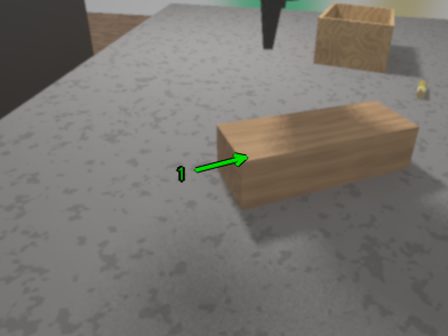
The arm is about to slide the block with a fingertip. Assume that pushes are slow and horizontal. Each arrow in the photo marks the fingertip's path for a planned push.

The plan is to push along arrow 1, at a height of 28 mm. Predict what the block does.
It slides along with almost no turn.
